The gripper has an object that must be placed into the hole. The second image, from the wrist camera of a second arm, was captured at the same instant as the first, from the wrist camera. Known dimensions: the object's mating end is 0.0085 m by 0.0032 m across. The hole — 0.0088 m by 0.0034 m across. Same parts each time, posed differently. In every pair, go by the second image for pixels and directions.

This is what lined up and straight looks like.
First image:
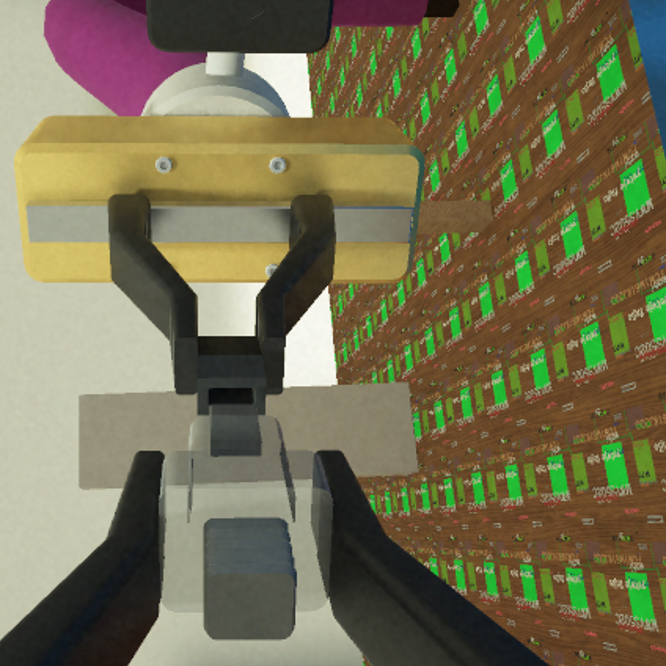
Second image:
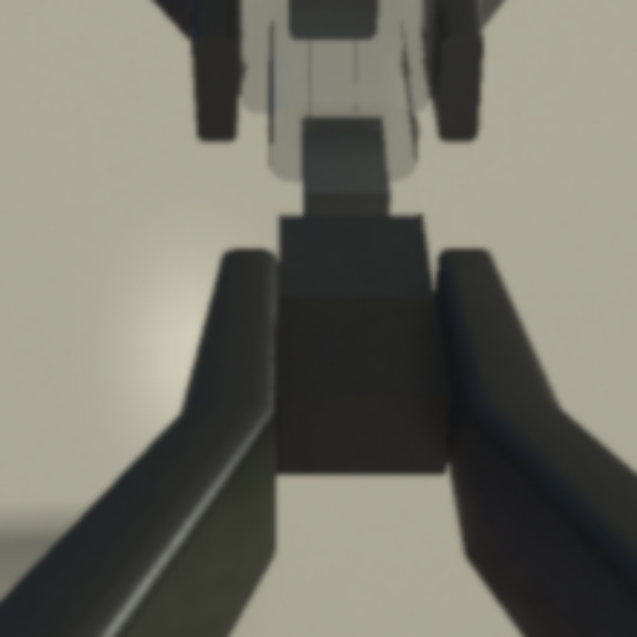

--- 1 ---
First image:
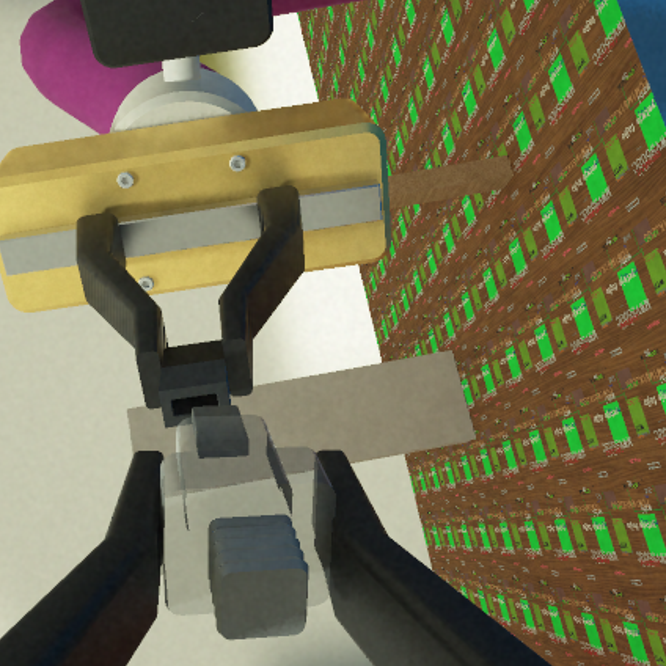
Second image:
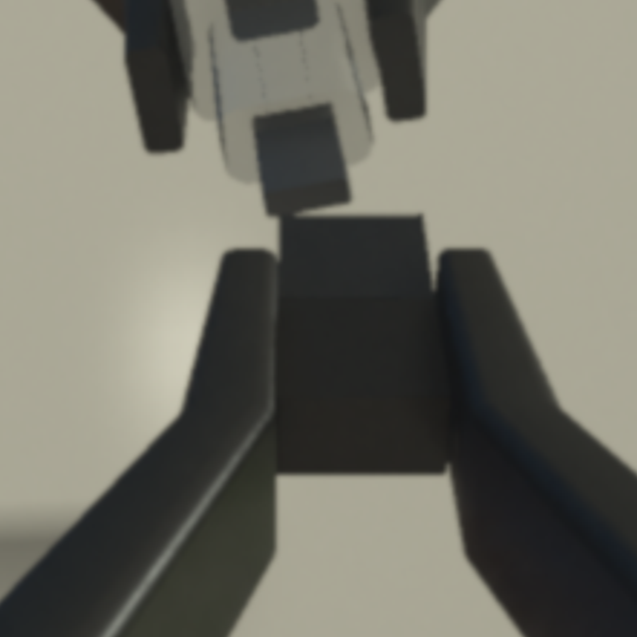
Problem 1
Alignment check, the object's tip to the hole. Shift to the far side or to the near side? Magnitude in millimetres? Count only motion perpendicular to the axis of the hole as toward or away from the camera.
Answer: Far side, 1.1 mm

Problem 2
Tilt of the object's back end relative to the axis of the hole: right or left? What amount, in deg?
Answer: Left, 5.3°

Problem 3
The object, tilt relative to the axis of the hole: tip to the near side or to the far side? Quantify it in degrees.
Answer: 0.0°

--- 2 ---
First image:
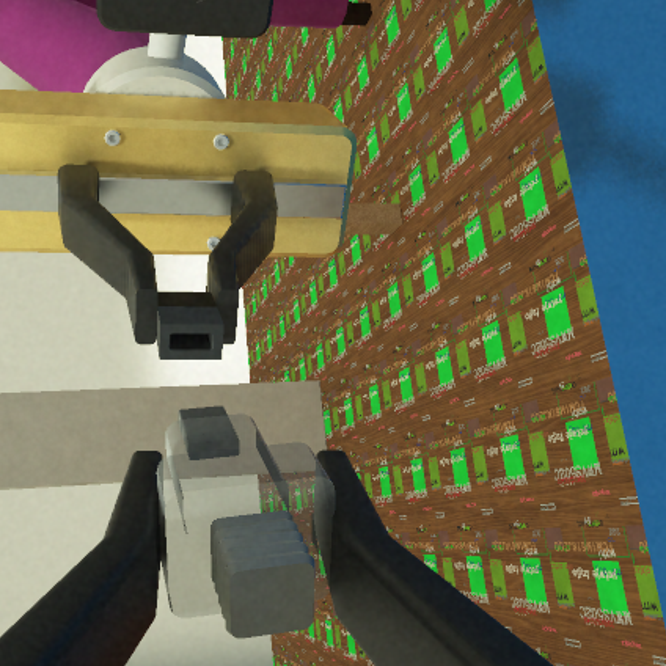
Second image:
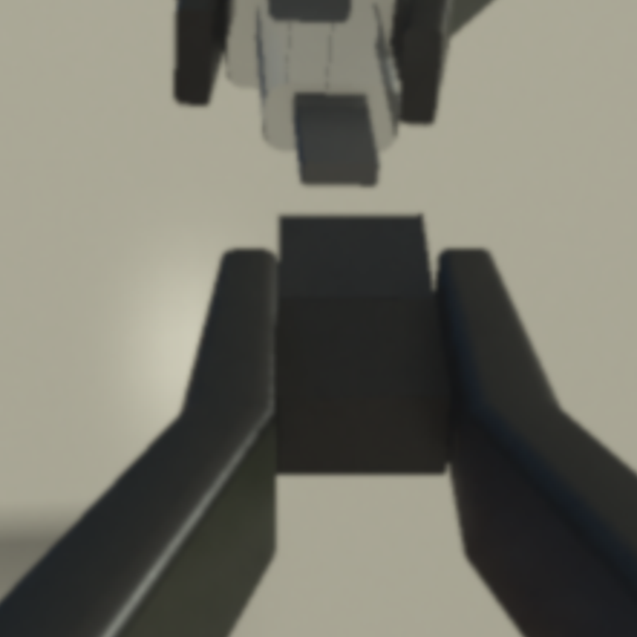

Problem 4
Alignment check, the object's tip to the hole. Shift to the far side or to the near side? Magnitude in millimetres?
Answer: Near side, 6.3 mm

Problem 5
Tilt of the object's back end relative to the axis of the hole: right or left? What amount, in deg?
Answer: Left, 3.1°

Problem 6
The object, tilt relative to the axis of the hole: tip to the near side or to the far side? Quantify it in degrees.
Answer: Far side, 1.5°

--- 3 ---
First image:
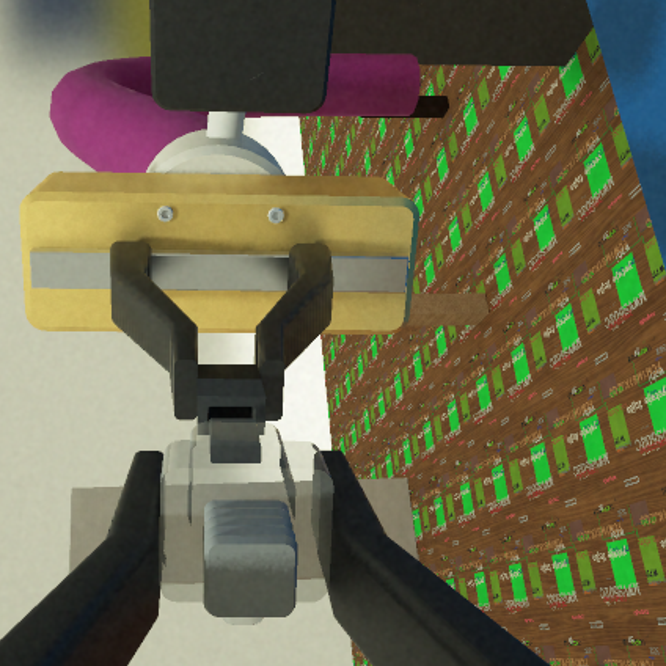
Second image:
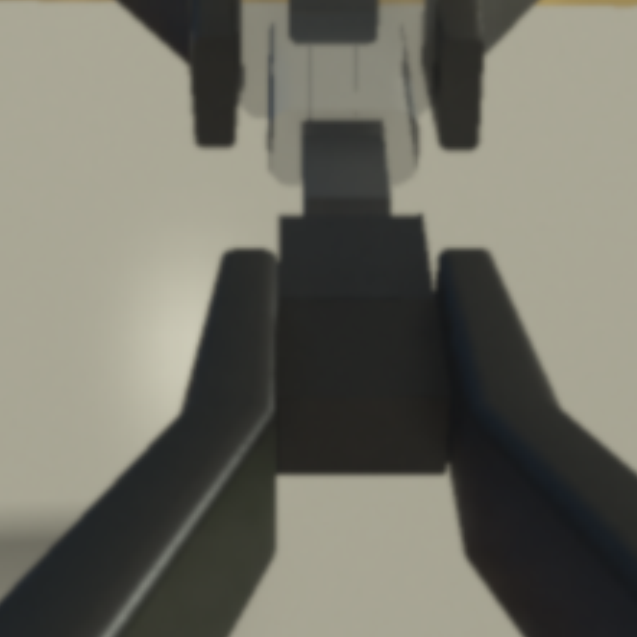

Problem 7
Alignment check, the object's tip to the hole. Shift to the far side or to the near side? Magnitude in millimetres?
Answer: 0.0 mm

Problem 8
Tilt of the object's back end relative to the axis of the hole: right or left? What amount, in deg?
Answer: Left, 0.1°

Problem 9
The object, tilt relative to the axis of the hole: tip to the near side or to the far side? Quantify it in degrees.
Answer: Near side, 0.2°
